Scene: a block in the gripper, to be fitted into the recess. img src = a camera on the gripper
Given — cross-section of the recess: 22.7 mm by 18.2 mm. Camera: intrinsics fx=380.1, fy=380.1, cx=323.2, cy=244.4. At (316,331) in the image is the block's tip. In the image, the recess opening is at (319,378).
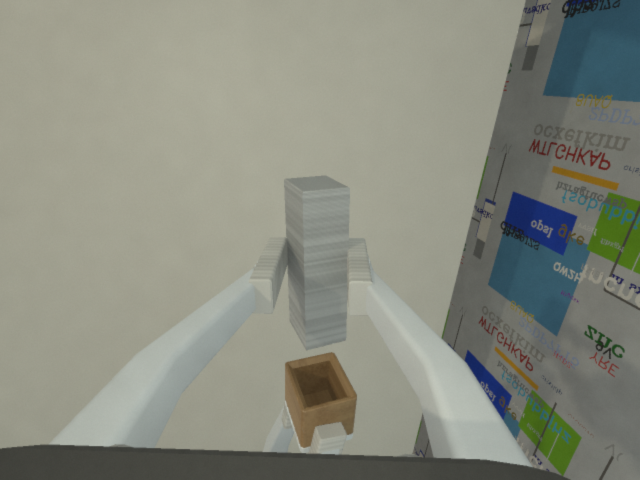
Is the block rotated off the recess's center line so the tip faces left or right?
Right
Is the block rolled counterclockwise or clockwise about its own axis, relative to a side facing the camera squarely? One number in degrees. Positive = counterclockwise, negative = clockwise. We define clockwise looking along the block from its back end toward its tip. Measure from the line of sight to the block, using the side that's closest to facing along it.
21
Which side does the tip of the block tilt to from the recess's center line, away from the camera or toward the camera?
Toward
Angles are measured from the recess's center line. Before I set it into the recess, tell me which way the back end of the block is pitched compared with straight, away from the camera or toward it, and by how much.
Away from the camera by 4°
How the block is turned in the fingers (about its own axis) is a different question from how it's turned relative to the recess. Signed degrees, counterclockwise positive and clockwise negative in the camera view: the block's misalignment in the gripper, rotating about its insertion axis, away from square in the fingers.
24°
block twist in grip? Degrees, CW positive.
-24°
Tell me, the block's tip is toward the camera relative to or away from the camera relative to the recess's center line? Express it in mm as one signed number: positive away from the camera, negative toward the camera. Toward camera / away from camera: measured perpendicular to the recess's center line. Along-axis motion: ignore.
4.3
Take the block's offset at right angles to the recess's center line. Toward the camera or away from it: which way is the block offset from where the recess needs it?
Away
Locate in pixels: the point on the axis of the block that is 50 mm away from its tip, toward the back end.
(315,220)
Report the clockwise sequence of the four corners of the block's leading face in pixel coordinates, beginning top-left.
(291,322), (325,314), (344,340), (306,350)
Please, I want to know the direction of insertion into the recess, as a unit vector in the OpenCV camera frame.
[-0.04, 0.89, 0.45]
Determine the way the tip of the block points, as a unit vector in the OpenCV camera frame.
[0.00, 0.93, 0.38]
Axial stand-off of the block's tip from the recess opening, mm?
23.1 mm
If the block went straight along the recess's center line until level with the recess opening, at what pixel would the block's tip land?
(315,371)
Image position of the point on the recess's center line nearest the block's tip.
(321,338)
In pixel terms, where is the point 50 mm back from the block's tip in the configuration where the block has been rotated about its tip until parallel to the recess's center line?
(321,224)
